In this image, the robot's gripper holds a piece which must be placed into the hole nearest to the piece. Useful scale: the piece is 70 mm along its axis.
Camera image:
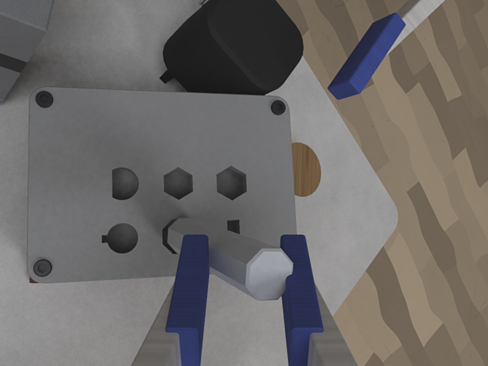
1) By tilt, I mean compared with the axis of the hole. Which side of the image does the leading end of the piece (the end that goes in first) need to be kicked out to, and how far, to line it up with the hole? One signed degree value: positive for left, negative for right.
-9°
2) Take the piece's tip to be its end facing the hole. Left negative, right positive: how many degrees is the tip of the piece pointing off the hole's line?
-9°
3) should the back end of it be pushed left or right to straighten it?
left
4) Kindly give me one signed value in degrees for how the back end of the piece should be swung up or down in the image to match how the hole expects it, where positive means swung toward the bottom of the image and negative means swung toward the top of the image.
-10°
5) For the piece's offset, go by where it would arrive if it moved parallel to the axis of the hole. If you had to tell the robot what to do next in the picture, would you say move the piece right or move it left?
I'd say move it left.
